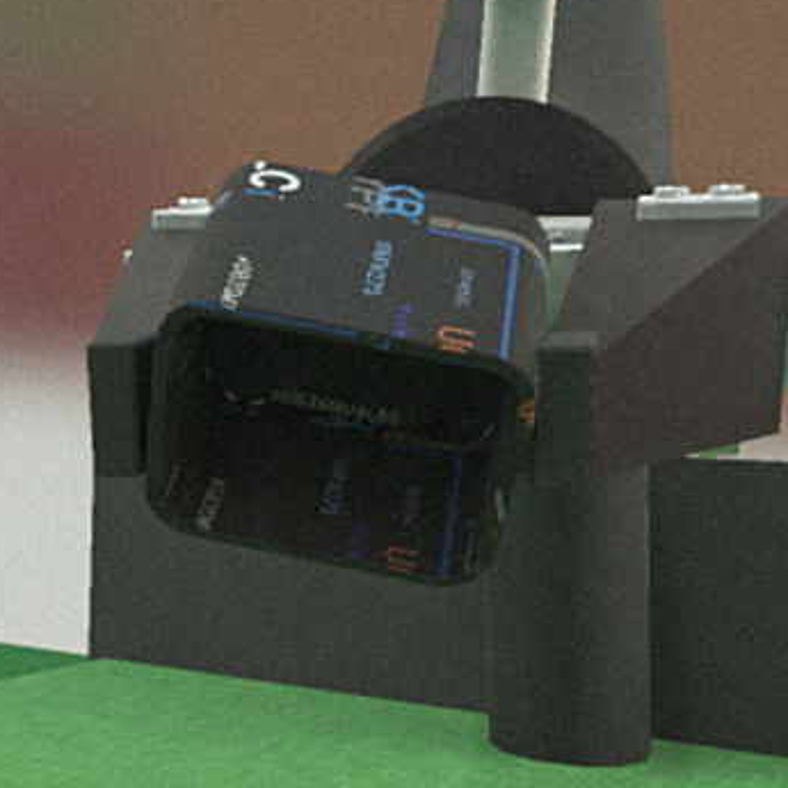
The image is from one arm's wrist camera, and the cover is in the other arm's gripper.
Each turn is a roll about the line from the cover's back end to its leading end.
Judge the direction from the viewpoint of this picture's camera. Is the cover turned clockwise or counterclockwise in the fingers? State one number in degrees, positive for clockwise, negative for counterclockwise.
14
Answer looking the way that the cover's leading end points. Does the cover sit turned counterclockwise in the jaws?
Yes
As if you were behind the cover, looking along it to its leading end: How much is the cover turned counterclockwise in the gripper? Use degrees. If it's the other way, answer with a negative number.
14
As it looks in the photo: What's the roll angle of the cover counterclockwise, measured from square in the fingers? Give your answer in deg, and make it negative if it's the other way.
-14
